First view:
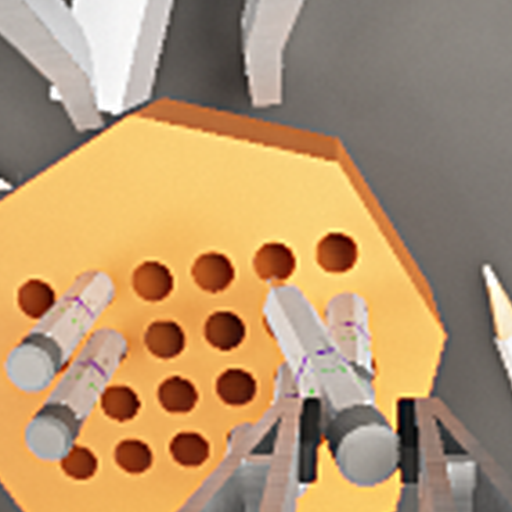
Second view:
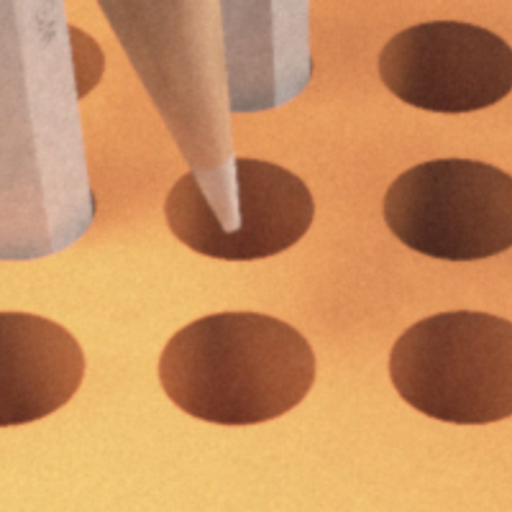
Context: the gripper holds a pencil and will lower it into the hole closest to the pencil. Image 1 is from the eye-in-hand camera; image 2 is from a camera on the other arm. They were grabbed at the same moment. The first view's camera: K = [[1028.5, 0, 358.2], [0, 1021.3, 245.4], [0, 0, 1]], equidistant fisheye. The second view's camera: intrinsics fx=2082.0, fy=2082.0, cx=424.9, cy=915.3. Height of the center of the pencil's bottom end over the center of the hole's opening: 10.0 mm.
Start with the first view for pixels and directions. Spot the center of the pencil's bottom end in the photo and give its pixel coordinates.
(271, 278)
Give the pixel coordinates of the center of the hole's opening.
(274, 262)
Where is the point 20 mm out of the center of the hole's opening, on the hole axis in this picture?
(268, 287)
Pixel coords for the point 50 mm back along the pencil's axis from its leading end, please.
(314, 356)
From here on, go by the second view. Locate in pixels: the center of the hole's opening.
(237, 367)
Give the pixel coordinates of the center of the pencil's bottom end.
(231, 226)
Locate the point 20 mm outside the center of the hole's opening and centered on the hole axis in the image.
(219, 89)
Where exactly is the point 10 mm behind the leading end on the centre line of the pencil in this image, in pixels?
(184, 75)
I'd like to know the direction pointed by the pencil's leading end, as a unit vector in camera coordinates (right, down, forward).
[0.17, 0.52, 0.83]
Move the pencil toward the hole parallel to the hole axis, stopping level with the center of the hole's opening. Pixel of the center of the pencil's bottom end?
(239, 355)
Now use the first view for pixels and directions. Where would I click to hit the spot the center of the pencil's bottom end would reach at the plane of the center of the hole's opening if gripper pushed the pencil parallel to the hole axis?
(274, 267)
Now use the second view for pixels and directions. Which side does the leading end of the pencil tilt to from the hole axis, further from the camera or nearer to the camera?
Nearer
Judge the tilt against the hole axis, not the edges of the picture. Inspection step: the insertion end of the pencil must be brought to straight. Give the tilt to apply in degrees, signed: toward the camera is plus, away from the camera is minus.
-3°
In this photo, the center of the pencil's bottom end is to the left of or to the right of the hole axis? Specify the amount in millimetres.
Right, 0.2 mm
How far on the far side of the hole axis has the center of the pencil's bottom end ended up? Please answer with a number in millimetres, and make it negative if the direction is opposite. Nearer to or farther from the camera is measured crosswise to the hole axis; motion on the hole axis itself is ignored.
+1.0
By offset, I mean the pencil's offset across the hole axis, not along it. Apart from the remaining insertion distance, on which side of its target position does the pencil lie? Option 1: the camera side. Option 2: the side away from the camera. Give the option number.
2
